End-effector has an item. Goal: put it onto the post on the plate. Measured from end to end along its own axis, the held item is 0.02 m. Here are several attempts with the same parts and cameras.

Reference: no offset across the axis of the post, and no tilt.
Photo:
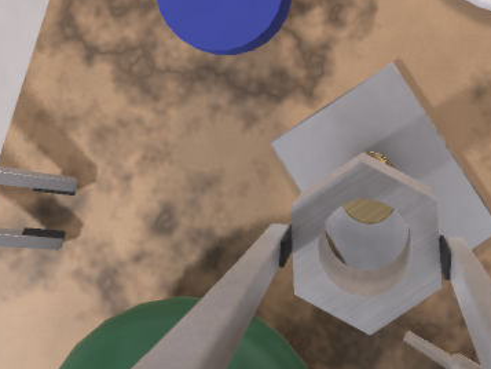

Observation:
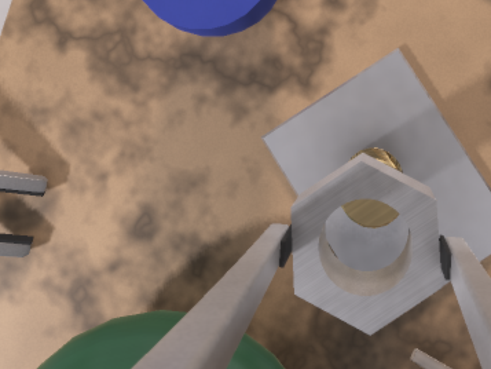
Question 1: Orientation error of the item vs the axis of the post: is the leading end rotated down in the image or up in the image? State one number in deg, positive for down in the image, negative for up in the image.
0
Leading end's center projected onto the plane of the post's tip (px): (368, 210)

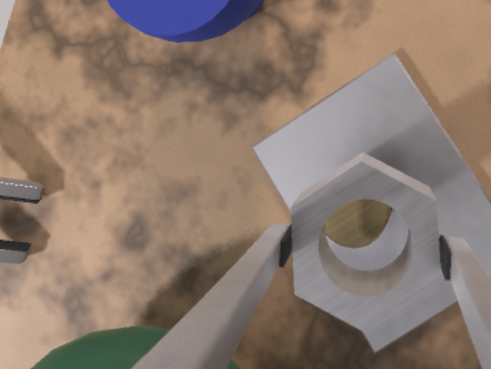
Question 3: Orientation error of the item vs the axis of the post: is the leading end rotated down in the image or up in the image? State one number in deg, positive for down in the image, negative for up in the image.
-1
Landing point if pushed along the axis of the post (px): (370, 220)

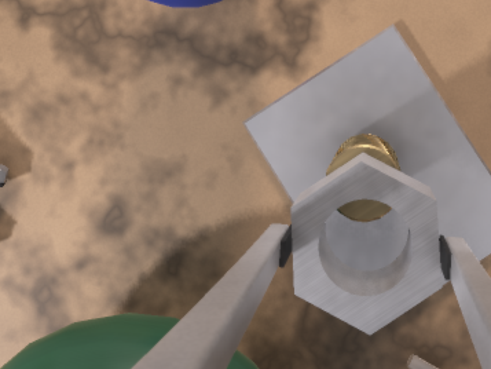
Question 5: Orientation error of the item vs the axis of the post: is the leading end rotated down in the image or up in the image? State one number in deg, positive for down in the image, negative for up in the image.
0
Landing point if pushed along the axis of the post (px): (367, 225)

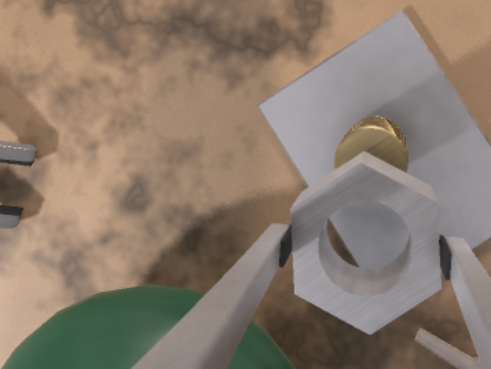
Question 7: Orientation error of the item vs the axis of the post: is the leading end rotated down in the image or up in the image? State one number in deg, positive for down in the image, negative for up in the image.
0
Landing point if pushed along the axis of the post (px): (369, 218)

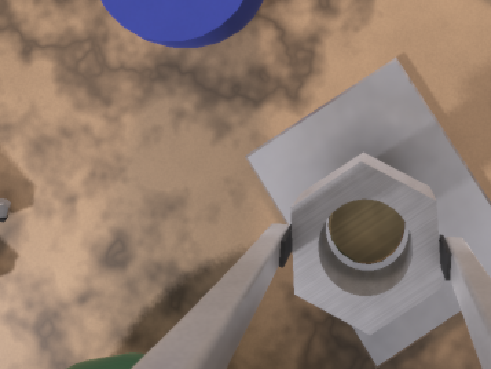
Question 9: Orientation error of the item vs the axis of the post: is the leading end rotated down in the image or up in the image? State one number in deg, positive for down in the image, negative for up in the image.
0
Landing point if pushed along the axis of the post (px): (367, 224)

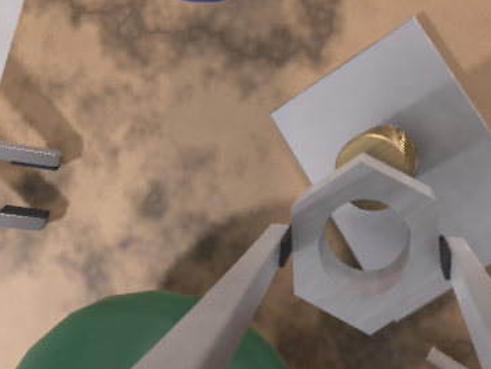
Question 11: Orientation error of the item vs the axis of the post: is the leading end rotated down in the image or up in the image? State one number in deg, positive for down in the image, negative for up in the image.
0
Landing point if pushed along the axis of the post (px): (369, 224)

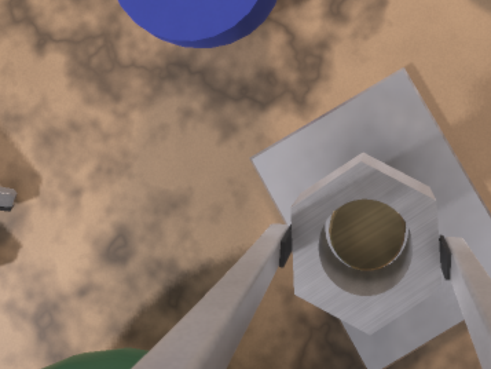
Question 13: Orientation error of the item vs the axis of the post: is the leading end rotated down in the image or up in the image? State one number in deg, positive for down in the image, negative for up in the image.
-1
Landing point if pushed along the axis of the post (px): (367, 224)
